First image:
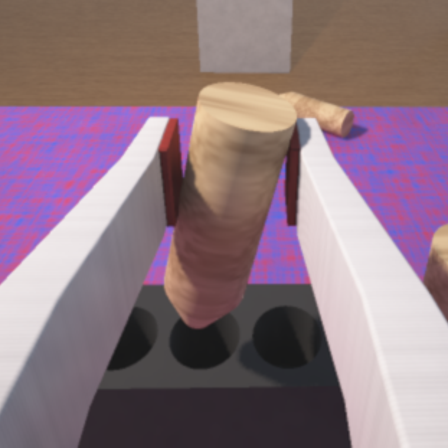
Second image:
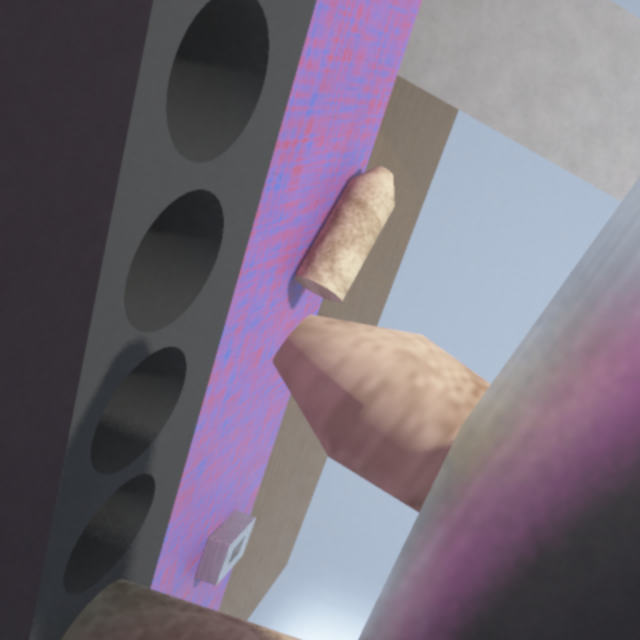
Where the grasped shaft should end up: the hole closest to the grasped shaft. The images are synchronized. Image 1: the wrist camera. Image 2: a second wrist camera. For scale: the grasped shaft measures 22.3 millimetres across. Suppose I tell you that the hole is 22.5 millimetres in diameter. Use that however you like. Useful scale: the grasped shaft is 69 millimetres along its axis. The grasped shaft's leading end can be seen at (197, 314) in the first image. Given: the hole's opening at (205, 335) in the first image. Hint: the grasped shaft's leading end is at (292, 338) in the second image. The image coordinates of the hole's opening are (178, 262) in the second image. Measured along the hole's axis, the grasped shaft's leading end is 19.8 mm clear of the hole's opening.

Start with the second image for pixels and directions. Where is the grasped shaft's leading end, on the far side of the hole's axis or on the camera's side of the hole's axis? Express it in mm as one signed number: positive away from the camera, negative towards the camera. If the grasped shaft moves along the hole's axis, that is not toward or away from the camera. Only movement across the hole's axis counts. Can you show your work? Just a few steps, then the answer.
The second image: tip at (292, 338), hole at (178, 262)
The first image: tip at (197, 314), hole at (205, 335)
Let g be the gap along the axis, d the offset away from the second image's camera, and s the offset downward in the second image
s ≈ 3.2 mm
In the second image it looks 15.4 mm out along the axis: 0.92 g + 0.39 d - 0.01 s = 15.4
In the first image it looks -1.7 mm across the axis (right is positive): 0.59 d + 0.8 s = -1.7
Solving: g = 19.8 mm, d = -7.2 mm
Final answer: -7.2
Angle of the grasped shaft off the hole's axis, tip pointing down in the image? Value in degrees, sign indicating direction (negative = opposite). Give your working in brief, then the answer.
Tip at (292, 338)
20 mm back along its center line: (415, 420)
If it were straight, that would be at (428, 399)
The difference has a component of 25.4 px down in the image
At about 6.71 px/mm, that's 25.4 / 6.71 = 3.8 mm
Its tail end leans asin(3.8 / 20) = 11° that way, so its tip points up in the image
Final answer: -11
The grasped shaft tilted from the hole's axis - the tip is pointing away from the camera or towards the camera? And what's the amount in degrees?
Towards, 6°
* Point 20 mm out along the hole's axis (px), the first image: (202, 291)
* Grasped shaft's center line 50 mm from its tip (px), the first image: (231, 174)
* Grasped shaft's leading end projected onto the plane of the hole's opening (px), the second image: (143, 272)
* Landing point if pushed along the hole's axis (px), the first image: (200, 359)
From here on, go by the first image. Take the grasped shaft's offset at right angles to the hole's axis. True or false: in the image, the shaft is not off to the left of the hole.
False
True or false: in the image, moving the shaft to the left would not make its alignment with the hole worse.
False
